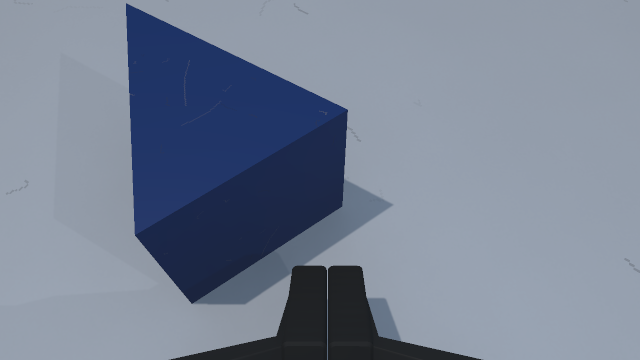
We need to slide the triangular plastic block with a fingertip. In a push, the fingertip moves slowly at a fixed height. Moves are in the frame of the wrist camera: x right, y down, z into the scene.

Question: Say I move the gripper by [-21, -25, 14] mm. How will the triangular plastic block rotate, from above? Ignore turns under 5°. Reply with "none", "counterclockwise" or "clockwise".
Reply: none

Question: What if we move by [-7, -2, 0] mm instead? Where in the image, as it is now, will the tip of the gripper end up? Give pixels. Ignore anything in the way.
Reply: [292, 312]

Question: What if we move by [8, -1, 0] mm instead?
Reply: [363, 317]

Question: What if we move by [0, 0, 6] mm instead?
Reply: [327, 313]
